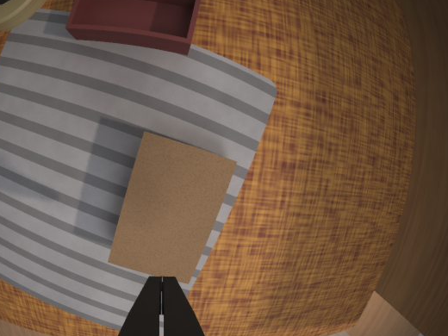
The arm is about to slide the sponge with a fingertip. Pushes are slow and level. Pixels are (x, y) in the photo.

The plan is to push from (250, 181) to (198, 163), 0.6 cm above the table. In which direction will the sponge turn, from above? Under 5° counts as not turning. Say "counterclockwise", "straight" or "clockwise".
counterclockwise

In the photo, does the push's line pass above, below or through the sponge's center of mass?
Above it

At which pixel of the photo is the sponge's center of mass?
(168, 210)

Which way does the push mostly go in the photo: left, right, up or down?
left
